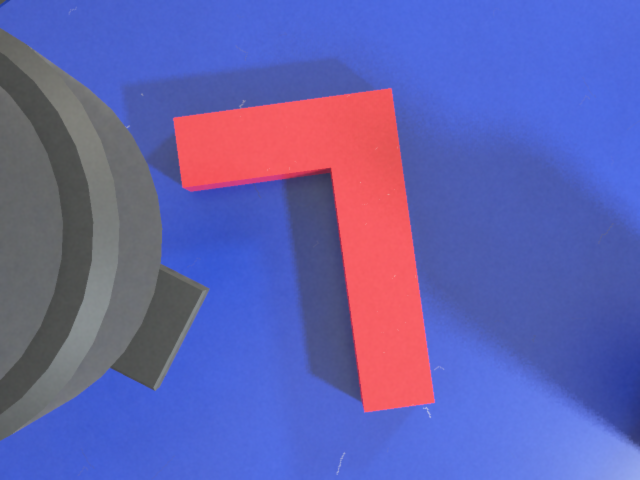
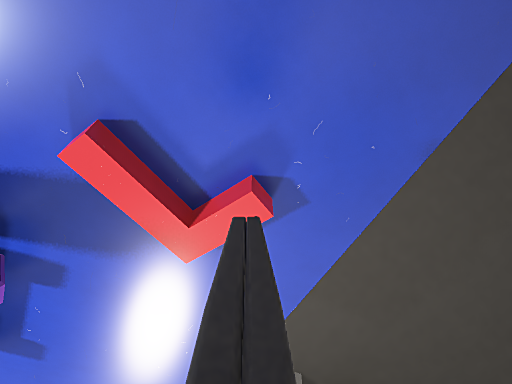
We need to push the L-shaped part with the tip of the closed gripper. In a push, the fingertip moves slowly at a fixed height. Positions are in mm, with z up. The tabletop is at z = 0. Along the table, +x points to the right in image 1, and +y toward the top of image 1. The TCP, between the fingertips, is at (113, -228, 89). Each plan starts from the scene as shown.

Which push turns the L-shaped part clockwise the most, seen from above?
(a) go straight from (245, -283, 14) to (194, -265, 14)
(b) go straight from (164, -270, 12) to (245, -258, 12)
(a)

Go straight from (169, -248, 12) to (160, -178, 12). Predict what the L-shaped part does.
It slides, and turns clockwise by about 15° (seen from above).

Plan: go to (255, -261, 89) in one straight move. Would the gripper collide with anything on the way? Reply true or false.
false

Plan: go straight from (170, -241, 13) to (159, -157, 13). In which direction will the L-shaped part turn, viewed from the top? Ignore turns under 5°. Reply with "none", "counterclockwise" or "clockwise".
clockwise

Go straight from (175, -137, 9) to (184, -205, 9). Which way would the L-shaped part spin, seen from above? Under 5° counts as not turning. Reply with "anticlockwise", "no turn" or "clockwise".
no turn

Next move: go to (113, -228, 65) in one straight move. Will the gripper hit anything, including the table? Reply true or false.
false

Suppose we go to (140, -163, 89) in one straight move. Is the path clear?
Yes.

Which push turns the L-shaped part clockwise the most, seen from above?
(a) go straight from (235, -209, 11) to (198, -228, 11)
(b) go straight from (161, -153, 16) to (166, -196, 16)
(a)
